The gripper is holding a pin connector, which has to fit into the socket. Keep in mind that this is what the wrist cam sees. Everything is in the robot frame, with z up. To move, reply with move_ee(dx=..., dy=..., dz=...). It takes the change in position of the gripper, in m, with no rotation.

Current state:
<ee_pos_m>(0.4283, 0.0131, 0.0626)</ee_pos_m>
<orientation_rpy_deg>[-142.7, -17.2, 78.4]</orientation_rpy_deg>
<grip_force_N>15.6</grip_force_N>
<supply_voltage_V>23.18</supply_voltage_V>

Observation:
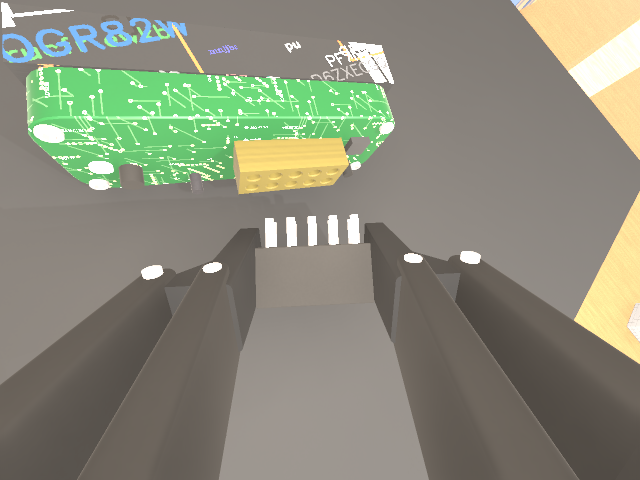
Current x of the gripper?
0.4283
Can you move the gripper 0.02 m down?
move_ee(dx=0.0000, dy=0.0000, dz=-0.0200)
